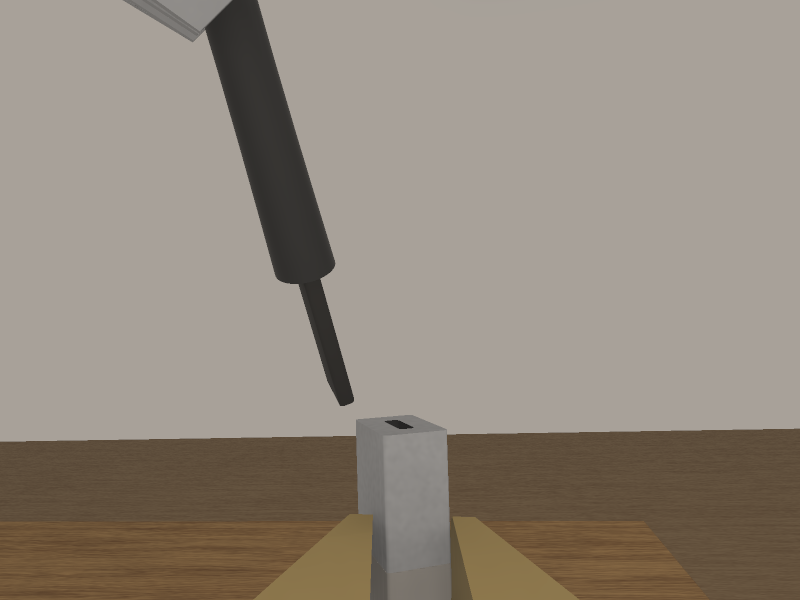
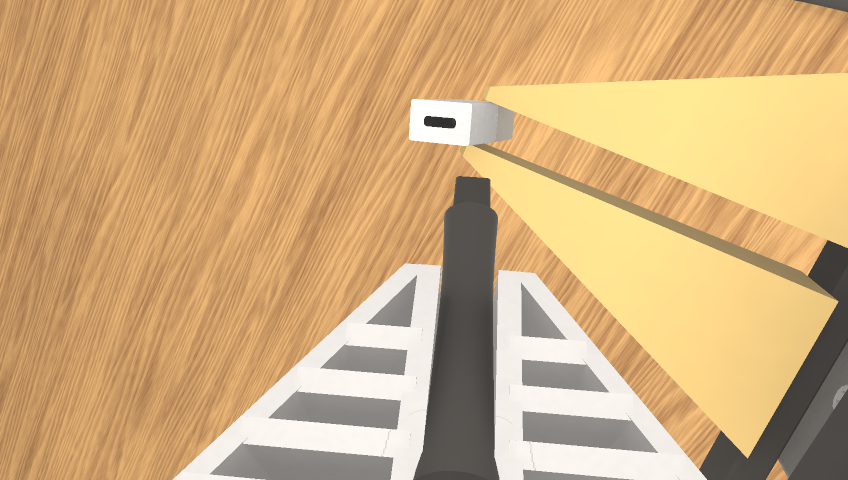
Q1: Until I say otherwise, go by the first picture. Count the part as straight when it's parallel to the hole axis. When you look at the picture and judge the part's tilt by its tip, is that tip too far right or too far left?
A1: The tip is too far right.
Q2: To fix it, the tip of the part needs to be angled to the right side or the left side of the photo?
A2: It needs to be angled to the left side.
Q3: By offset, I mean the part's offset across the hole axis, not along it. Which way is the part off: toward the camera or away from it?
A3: Toward the camera, 10.7 mm.
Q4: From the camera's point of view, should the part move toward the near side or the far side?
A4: Toward the far side.
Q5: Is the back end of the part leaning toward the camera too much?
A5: Yes
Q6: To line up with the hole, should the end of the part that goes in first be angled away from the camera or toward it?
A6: toward
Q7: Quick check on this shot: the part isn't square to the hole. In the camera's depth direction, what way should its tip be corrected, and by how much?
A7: Toward the camera, 24°
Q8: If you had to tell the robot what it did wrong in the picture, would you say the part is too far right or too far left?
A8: I'd say it's too far left.
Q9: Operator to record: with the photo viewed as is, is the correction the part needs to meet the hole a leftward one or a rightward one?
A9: Rightward
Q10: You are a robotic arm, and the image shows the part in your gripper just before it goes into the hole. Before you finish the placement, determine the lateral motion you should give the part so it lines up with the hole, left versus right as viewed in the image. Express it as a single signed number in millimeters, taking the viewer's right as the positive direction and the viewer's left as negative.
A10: +5.7 mm
